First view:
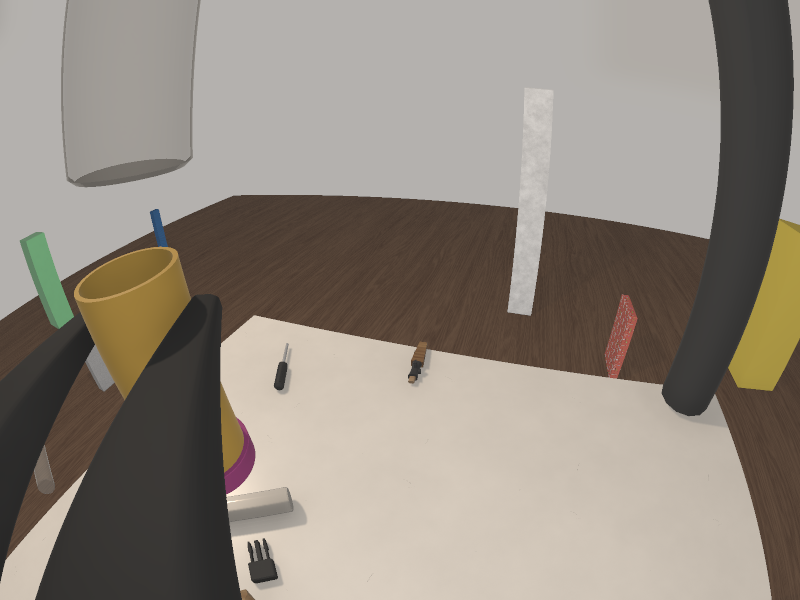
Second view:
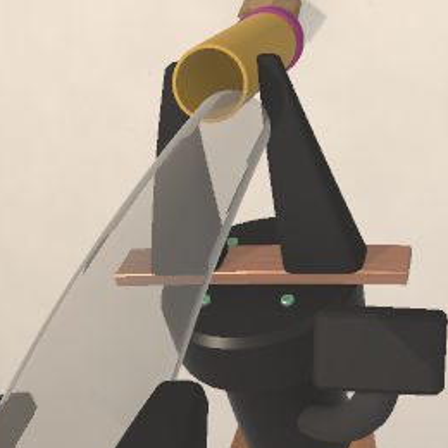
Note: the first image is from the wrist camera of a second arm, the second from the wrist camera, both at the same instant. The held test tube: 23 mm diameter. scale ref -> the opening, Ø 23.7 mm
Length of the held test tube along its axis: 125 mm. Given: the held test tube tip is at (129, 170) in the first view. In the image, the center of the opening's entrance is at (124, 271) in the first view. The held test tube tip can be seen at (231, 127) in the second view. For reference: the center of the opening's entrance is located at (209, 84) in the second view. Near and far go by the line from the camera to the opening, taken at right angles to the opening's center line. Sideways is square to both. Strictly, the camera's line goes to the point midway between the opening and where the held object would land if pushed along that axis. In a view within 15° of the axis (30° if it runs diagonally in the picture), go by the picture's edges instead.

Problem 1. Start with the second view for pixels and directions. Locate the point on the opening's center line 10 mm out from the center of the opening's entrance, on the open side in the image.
(197, 93)

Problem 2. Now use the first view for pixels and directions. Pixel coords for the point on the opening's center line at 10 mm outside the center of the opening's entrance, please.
(111, 228)

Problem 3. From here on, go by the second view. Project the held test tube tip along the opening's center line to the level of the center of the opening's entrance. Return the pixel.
(255, 104)

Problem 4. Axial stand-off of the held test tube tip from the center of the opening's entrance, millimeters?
21.8 mm

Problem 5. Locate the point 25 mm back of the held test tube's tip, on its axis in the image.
(212, 159)

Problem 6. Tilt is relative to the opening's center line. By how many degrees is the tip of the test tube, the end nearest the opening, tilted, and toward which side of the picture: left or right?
8.1° to the left

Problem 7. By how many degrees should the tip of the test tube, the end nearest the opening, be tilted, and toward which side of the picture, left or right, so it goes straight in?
8.1° to the right

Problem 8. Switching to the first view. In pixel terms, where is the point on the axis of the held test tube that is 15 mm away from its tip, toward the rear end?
(127, 82)

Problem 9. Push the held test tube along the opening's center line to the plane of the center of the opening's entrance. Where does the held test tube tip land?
(159, 284)

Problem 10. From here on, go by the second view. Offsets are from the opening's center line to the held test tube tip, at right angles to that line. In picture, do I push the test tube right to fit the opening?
No

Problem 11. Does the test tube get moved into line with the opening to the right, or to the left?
left

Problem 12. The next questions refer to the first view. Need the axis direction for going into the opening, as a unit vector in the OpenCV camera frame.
[0.02, 0.86, 0.51]

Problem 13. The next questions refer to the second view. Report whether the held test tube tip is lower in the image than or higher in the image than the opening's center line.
Lower
